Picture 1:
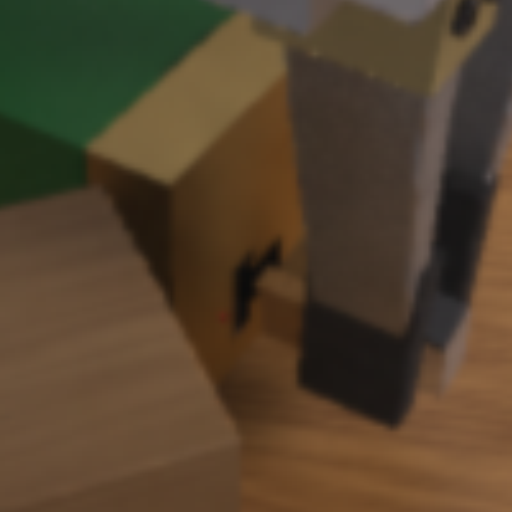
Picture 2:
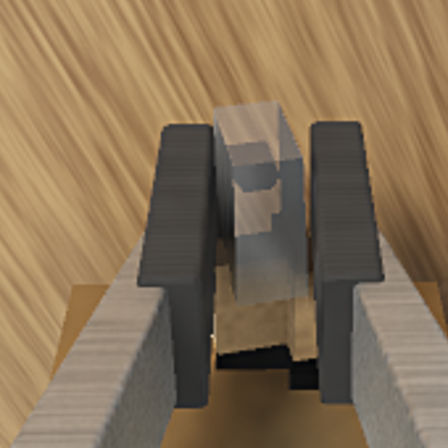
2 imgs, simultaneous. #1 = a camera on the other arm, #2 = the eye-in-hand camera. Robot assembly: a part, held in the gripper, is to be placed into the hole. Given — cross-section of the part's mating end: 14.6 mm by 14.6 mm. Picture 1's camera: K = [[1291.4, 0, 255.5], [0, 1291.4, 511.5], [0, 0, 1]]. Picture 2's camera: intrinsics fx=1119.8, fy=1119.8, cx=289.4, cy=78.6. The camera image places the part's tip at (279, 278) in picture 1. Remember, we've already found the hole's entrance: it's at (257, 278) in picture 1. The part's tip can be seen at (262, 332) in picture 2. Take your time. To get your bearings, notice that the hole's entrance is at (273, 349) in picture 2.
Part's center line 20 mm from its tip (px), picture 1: (381, 322)
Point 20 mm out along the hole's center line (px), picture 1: (358, 321)
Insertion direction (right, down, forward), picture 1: [-0.86, -0.42, 0.29]
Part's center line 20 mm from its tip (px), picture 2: (259, 218)
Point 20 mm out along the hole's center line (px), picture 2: (272, 238)
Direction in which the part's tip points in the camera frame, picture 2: [0.01, 0.89, 0.46]
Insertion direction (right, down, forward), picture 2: [0.00, 0.88, 0.47]
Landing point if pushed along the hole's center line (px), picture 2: (262, 351)
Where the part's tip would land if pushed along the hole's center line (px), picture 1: (262, 271)

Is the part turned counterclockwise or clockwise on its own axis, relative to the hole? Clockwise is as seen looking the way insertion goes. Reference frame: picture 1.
Counterclockwise

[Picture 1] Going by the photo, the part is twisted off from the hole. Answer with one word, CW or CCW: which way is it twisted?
CCW

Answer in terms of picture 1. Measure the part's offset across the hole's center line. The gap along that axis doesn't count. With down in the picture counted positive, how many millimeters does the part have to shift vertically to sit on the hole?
1.4 mm

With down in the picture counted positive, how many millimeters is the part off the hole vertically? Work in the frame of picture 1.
-1.4 mm

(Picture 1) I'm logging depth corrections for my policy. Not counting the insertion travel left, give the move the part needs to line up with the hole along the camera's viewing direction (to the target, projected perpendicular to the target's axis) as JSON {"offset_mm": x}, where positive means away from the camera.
{"offset_mm": -0.8}

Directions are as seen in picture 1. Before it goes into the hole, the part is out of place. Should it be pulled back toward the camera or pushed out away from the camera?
Pulled back

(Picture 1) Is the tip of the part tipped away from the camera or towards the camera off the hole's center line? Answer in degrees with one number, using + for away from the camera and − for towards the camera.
-1
